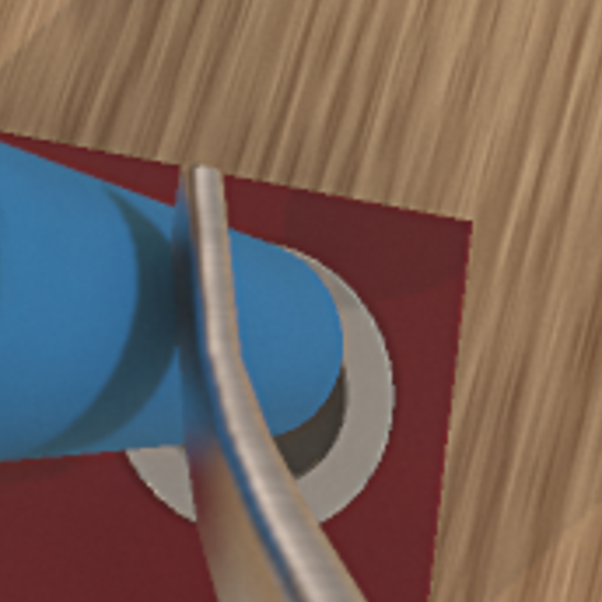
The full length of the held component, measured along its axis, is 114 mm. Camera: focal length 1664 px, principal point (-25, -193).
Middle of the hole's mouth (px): (248, 384)
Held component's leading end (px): (248, 337)
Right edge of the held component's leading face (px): (342, 336)
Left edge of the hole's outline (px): (151, 385)
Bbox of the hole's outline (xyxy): [151, 284, 348, 489]
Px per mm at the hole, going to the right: 7.8
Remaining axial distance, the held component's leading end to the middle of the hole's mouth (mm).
Hard to tell from nearly end-on: roughly 0 to 17 mm. A side view would settle it.
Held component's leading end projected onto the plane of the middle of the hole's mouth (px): (250, 341)
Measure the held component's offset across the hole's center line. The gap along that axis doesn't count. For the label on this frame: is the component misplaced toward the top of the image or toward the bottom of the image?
Top
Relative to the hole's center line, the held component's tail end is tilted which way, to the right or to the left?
Left
